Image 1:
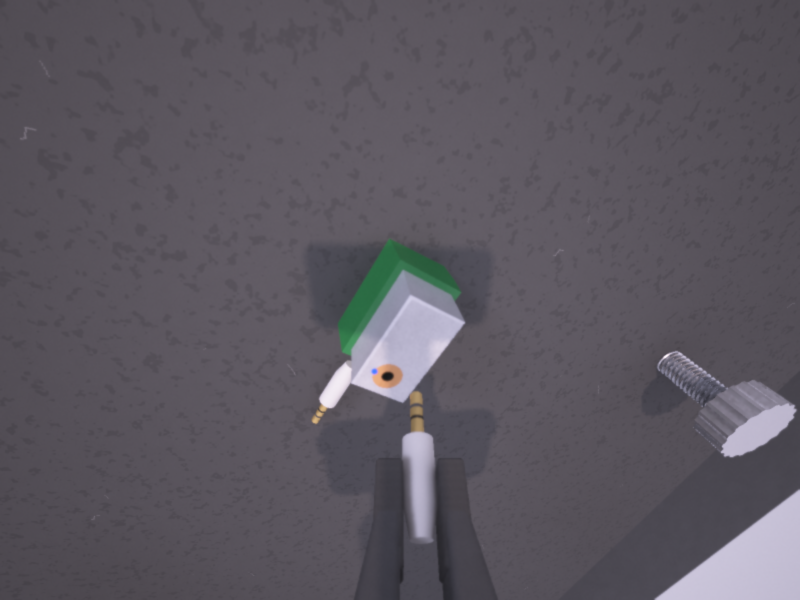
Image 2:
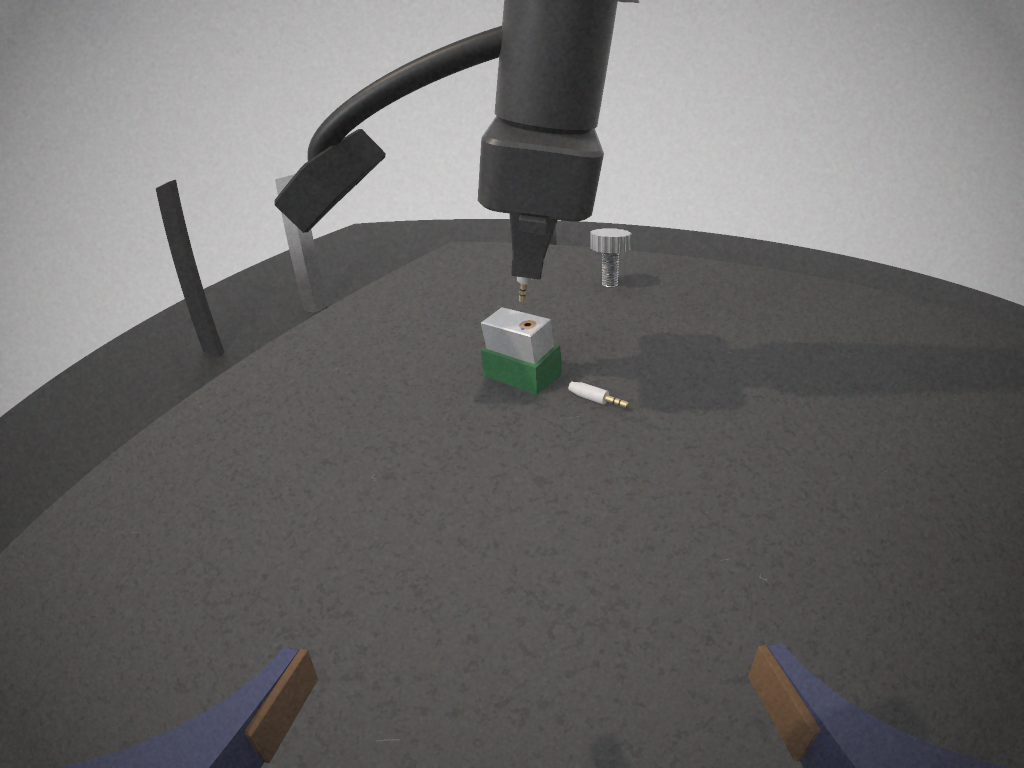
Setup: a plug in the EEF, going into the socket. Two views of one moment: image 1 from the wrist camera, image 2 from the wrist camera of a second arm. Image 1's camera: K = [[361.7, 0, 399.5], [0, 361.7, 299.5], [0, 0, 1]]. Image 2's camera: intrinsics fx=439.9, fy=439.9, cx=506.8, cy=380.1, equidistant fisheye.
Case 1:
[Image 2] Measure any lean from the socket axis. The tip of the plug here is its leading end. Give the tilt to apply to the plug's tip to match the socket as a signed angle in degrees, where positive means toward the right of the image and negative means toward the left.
+13.4°

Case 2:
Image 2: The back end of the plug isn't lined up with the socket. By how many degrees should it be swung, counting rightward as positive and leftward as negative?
-13.4°

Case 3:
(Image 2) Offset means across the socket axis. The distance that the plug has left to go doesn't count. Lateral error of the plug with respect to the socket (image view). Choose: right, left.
Left

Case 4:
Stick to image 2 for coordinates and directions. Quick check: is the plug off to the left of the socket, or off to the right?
It's off to the left.

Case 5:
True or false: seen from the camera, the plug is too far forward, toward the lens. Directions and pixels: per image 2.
False

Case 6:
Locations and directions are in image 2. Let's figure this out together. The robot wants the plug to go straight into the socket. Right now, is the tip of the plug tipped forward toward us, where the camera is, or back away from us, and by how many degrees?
Back away from us, 8.5 degrees.
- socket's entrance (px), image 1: (387, 376)
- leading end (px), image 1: (416, 393)
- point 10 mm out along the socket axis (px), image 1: (390, 398)
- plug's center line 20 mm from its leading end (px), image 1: (418, 462)
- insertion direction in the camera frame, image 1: [-0.11, -0.47, 0.88]
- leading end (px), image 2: (521, 300)
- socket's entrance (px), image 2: (527, 324)
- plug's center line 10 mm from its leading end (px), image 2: (523, 286)
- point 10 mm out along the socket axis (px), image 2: (525, 309)
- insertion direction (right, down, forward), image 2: [0.16, 0.78, 0.61]
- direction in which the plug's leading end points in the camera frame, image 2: [-0.08, 0.70, 0.71]
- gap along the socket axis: 11.6 mm
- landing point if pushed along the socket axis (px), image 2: (524, 318)
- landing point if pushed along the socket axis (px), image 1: (410, 368)
